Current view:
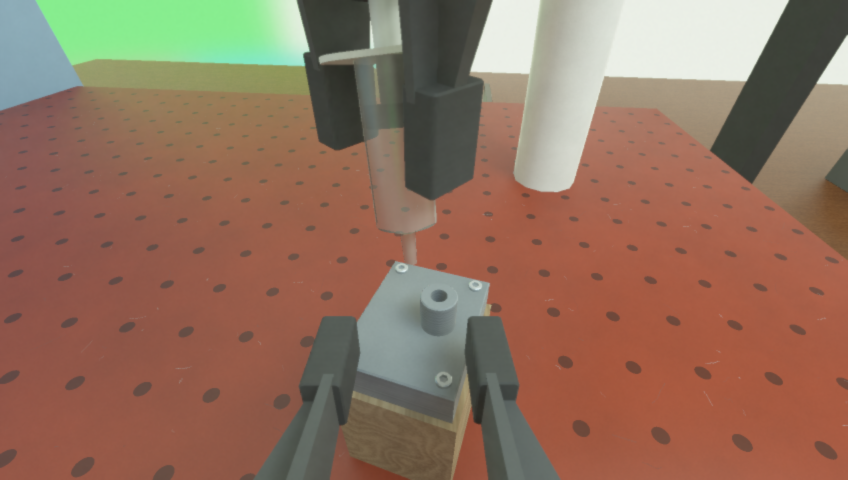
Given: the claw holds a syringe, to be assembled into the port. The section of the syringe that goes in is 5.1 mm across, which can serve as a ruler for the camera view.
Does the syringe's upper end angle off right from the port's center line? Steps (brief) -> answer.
Tip at (410, 262)
50 mm back along its center line: (393, 98)
If it were straight, that would be at (406, 107)
The difference has a component of 15.9 px left
At about 3.85 px/mm, that's 15.9 / 3.85 = 4.1 mm
Its upper end leans asin(4.1 / 50) = 5° that way, so its tip points right
Answer: No

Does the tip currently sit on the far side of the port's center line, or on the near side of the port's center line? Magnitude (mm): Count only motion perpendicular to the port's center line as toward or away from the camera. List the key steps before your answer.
Tip at (410, 262), port at (439, 295)
Gap along the axis ≈ 18.9 mm
Pushed straight in, it lands at (411, 302)
Its miss has a component of 6.4 px to the near side
Scale that way ≈ 1.99 px/mm
Offset = 6.4 / 1.99 = 3.2 mm
Answer: 3.2 mm to the near side

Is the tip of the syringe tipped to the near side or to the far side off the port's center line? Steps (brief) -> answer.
If it were straight, the syringe would be seen about 49° from end-on
It's seen about 65° from end-on
Its upper end leans 65 - 49 = 16° to the far side, so its tip points to the near side
Answer: Near side
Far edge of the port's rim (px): (438, 289)
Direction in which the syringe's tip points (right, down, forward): [0.07, 0.92, 0.40]
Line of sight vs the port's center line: 44 degrees
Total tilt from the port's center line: 16 degrees
